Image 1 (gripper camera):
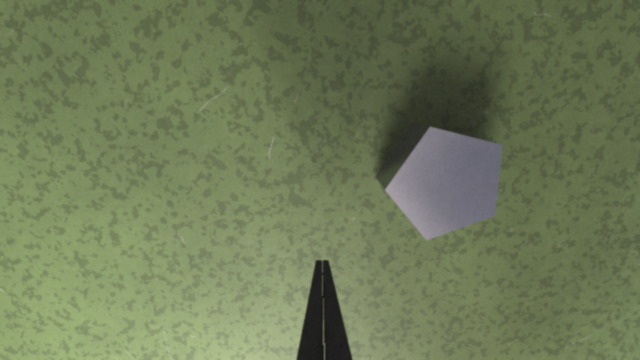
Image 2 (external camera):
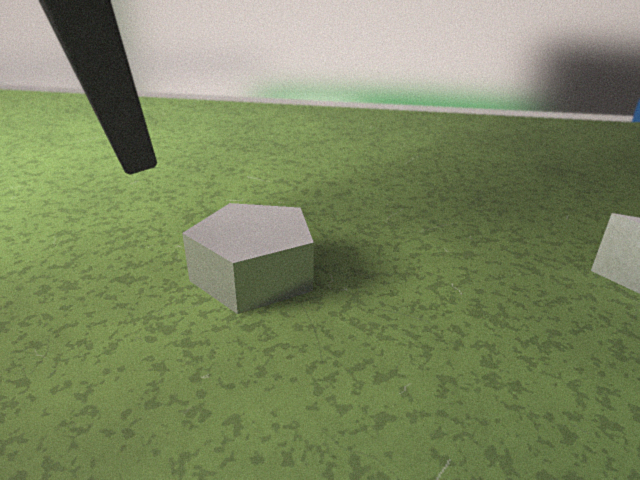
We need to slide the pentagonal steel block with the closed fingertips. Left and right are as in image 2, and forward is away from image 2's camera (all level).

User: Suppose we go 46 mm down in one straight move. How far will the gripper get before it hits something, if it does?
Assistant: About 35 mm
